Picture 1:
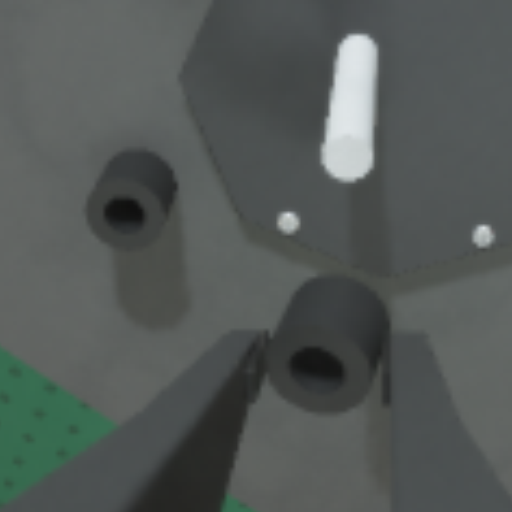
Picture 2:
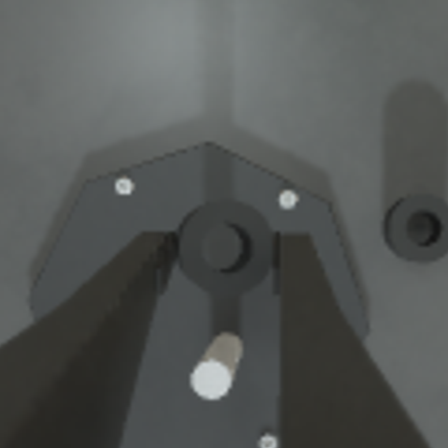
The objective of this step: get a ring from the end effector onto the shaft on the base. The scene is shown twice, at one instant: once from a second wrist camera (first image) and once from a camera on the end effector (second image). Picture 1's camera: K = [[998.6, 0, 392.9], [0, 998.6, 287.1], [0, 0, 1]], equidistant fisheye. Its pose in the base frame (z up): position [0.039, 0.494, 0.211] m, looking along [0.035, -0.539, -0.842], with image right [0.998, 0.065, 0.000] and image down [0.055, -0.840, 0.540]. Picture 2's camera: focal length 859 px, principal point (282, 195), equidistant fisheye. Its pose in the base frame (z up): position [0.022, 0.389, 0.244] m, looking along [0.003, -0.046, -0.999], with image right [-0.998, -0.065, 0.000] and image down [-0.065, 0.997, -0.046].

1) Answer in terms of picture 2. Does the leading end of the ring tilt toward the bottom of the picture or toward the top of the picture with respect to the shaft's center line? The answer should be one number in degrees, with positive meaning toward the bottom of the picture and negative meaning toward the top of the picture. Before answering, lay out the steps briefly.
Leading end at (218, 246)
10 mm back along its center line: (224, 247)
If it were straight, that would be at (214, 247)
The difference has a component of 0.2 px toward the bottom of the picture
At about 5.01 px/mm, that's 0.2 / 5.01 = 0.0 mm
Its back end leans asin(0.0 / 10) = 0° that way
So: 0

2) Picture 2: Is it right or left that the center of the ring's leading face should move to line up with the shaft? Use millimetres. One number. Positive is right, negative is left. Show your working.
Leading end at (218, 246), shaft at (211, 379)
Gap along the axis ≈ 5.1 mm
Pushed straight on, it lands at (220, 246)
Its miss has a component of 9.2 px right
Scale that way ≈ 4.58 px/mm
Offset = 9.2 / 4.58 = 2.0 mm
So: -2.0

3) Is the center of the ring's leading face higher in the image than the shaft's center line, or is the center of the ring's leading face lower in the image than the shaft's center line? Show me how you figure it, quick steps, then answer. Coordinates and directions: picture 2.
Leading end at (218, 246), shaft at (211, 379)
Gap along the axis ≈ 5.1 mm
Pushed straight on, it lands at (220, 246)
Its miss has a component of 133.9 px toward the top of the picture
Scale that way ≈ 4.57 px/mm
Offset = 133.9 / 4.57 = 29.3 mm
So: Higher

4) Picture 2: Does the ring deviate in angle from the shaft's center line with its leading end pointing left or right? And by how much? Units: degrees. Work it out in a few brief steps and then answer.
Leading end at (218, 246)
10 mm back along its center line: (224, 247)
If it were straight, that would be at (214, 247)
The difference has a component of 9.4 px right
At about 5.0 px/mm, that's 9.4 / 5.0 = 1.9 mm
Its back end leans asin(1.9 / 10) = 11° that way, so its leading end points left
So: 11° left
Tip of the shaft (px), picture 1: (347, 157)
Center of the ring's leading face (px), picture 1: (339, 318)
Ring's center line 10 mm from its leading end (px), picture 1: (325, 350)
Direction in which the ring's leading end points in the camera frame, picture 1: [0.19, -0.53, 0.83]
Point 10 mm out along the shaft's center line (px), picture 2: (207, 387)
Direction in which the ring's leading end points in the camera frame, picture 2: [-0.19, 0.04, 0.98]
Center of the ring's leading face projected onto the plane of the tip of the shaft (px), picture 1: (340, 302)

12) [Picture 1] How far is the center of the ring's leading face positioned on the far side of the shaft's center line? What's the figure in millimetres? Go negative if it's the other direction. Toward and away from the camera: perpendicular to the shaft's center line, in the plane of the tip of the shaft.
29.4

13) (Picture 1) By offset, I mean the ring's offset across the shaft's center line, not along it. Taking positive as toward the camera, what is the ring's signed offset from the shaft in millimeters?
-29.4 mm
